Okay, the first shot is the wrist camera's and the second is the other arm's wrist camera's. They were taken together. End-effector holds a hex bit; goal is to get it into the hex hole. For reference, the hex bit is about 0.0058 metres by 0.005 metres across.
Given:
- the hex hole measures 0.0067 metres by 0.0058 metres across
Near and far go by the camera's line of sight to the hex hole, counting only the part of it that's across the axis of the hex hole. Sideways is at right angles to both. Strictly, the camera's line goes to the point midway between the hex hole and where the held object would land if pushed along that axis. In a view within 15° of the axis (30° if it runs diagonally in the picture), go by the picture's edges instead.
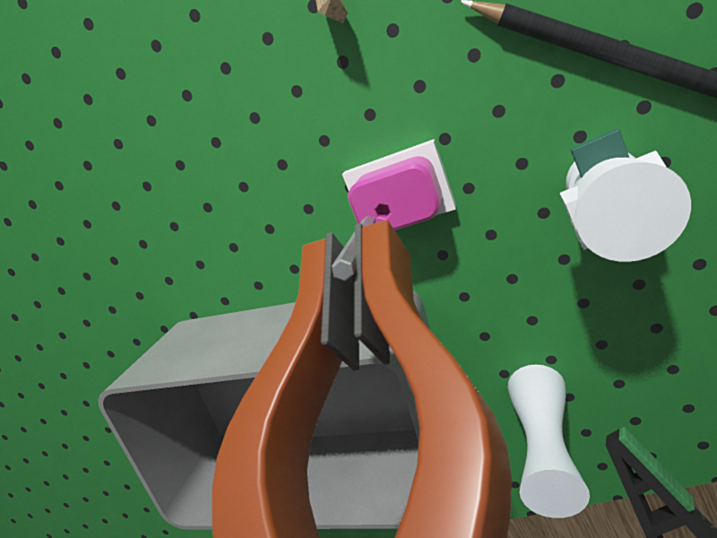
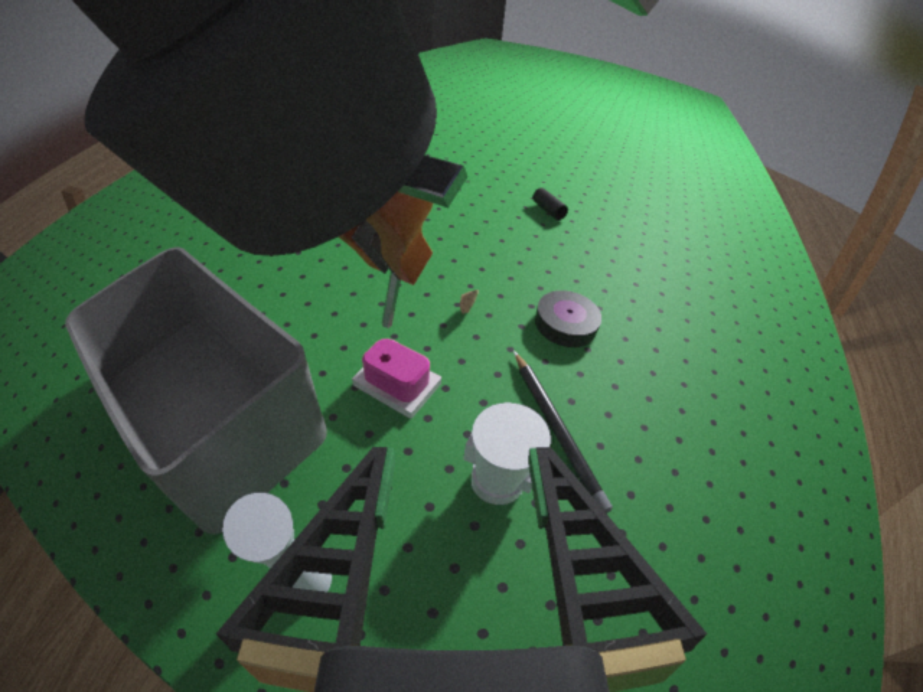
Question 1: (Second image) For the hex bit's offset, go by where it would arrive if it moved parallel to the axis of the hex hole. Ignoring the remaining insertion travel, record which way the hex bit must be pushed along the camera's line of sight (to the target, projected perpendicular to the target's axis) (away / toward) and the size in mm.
Toward, 2 mm
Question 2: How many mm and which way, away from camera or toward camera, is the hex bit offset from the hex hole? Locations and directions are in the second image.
2 mm away from the camera.
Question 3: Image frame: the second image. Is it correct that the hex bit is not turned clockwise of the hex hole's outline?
No
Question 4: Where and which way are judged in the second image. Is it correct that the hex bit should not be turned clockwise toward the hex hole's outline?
Yes
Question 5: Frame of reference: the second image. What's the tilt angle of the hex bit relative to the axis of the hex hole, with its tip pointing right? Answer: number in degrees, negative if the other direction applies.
-10
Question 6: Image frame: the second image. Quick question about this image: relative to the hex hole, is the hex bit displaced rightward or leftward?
It's displaced rightward.
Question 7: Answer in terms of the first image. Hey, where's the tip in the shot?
x=369, y=222
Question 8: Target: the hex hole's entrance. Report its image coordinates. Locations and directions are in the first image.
x=382, y=211
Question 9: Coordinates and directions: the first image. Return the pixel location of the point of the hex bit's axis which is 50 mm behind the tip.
x=350, y=256
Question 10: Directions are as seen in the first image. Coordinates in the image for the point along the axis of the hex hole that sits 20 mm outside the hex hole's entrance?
x=373, y=227
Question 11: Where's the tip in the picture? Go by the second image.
x=386, y=324
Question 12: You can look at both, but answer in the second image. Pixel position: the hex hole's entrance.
x=385, y=358
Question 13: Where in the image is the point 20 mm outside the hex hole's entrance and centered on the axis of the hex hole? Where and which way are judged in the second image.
x=383, y=332
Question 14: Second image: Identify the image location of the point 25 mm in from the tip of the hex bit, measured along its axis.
x=393, y=287
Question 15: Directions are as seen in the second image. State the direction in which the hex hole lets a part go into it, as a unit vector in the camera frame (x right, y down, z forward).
[-0.07, 0.69, 0.72]
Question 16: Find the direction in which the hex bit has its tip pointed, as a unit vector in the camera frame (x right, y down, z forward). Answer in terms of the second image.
[-0.24, 0.68, 0.69]
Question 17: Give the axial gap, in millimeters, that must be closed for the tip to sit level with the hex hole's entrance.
23 mm
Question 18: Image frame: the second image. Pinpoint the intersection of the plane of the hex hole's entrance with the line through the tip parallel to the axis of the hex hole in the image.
x=388, y=354
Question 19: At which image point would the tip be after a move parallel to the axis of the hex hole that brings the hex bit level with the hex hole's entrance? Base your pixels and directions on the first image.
x=380, y=204
